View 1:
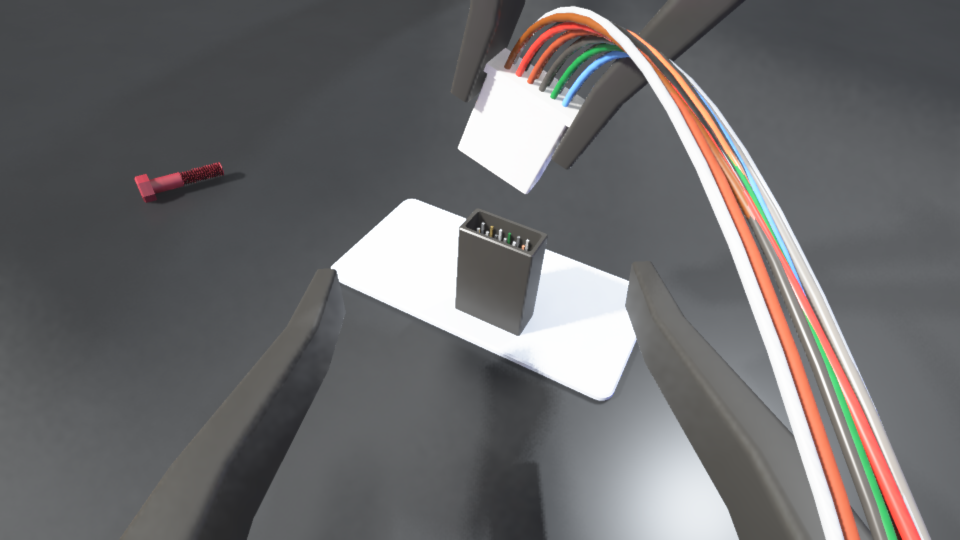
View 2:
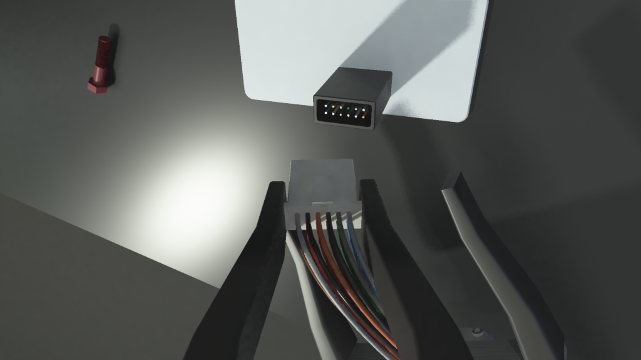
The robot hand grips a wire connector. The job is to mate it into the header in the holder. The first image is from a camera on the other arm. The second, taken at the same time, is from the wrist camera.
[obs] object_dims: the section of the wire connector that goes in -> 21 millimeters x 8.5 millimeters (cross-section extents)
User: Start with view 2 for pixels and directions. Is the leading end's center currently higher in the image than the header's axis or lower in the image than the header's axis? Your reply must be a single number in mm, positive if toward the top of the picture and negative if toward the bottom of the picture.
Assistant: -8.9
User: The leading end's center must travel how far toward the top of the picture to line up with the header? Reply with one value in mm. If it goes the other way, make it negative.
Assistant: 8.9
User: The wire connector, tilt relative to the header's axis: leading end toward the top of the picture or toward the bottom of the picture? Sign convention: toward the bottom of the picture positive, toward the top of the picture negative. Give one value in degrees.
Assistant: -3
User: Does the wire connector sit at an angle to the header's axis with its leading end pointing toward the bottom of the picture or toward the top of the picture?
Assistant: Up
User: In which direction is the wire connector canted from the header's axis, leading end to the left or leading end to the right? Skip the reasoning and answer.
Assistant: Left
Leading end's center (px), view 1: (499, 163)
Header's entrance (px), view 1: (503, 230)
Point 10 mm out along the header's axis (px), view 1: (506, 203)
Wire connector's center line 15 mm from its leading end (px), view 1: (520, 119)
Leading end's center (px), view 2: (322, 169)
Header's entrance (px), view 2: (343, 113)
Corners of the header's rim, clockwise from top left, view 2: (316, 98), (372, 104), (370, 127), (316, 120)
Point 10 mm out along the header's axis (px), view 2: (336, 123)
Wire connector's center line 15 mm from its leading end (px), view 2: (322, 196)
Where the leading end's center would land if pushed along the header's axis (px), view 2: (343, 133)
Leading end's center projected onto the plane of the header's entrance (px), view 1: (490, 247)
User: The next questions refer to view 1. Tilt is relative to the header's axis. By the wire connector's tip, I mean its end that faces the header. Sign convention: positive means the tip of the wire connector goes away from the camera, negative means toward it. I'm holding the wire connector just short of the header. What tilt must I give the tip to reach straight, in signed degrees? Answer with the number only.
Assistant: -10
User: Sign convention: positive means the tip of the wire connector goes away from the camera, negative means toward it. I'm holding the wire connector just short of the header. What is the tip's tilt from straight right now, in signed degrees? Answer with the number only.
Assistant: 10
